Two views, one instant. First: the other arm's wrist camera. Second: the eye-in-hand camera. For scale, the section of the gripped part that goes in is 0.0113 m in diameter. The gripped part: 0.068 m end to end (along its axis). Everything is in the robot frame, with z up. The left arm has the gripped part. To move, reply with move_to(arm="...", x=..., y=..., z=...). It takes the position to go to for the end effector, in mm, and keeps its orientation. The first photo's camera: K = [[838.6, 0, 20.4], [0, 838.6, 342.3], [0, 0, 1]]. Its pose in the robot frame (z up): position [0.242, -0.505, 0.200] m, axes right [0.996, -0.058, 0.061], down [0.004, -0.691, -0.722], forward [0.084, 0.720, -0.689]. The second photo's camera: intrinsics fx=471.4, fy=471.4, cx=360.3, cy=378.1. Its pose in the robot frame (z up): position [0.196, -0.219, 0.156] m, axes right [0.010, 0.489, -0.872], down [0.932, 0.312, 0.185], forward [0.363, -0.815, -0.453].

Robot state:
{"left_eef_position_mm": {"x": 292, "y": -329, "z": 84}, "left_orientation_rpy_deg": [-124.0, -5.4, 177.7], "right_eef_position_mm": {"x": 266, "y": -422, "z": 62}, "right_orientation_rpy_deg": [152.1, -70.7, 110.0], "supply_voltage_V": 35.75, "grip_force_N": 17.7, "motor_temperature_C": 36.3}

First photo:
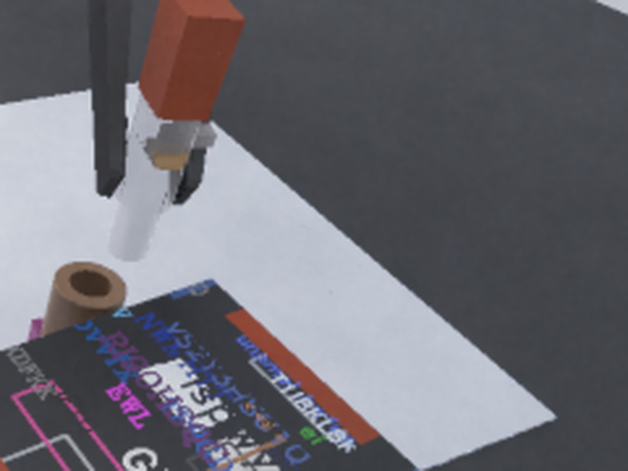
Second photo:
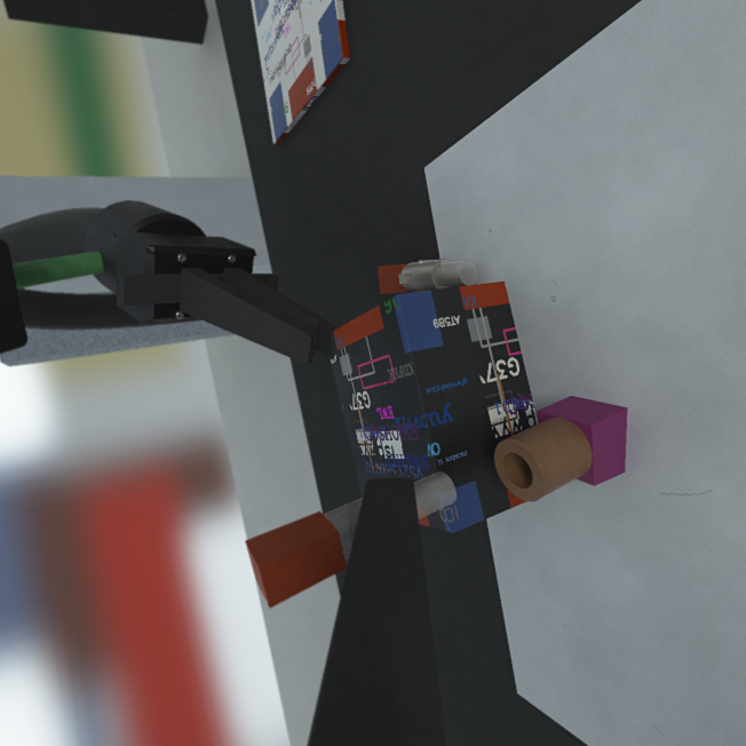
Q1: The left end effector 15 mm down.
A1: move_to(arm="left", x=292, y=-329, z=69)

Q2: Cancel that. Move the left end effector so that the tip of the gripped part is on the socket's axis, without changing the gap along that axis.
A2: move_to(arm="left", x=288, y=-317, z=84)

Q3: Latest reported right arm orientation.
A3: [152.1, -70.7, 110.0]
